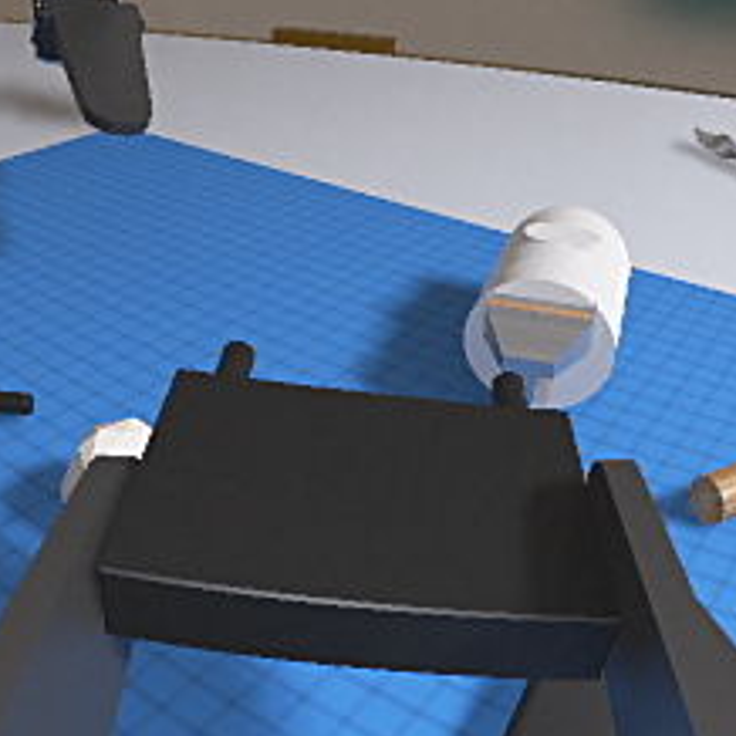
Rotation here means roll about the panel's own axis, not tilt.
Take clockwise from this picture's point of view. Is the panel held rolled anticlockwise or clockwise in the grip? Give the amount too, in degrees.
Clockwise, 7°
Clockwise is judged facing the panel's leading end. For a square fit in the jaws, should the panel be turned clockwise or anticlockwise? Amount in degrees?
Clockwise, 7°
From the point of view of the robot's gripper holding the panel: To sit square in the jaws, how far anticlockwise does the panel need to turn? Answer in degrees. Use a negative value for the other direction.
7
